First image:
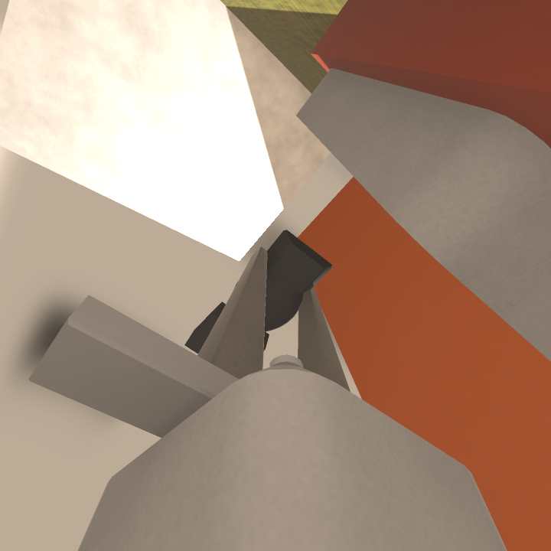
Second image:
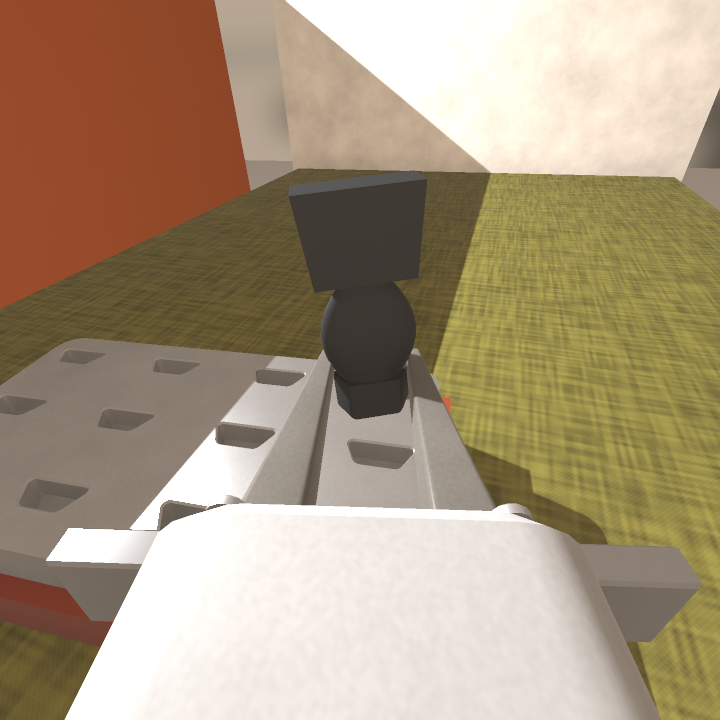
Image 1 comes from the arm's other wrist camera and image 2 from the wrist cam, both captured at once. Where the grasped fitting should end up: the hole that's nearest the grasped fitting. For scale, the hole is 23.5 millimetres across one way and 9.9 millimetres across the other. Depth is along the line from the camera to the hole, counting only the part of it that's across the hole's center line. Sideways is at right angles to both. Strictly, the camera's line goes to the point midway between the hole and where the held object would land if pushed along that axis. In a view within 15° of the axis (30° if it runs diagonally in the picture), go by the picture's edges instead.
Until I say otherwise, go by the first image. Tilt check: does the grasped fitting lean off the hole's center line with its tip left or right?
Left

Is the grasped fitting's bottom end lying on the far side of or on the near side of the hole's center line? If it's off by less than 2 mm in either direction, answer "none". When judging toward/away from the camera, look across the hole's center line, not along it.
Near side

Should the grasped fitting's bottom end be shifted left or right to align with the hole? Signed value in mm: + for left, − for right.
2.9

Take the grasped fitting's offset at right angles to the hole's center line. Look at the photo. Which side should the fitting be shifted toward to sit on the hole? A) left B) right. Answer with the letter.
A

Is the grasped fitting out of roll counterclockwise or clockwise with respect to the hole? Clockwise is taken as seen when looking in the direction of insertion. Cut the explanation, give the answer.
Counterclockwise

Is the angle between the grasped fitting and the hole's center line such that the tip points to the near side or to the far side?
Near side
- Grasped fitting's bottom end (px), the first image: (308, 251)
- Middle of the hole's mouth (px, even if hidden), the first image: (363, 181)
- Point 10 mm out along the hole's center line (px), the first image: (341, 205)
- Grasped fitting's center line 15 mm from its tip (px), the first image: (282, 280)
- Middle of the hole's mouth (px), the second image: (379, 454)
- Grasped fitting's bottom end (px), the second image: (375, 407)
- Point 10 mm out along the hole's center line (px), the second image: (378, 434)
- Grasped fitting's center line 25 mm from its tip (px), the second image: (369, 336)
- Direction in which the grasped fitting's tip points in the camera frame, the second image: [0.09, 0.82, 0.57]
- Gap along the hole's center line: 27.6 mm
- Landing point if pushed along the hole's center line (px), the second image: (376, 467)
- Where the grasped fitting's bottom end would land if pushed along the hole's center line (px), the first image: (370, 188)

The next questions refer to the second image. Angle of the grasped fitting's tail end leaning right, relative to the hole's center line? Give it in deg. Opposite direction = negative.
-3

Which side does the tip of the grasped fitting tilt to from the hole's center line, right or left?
Right
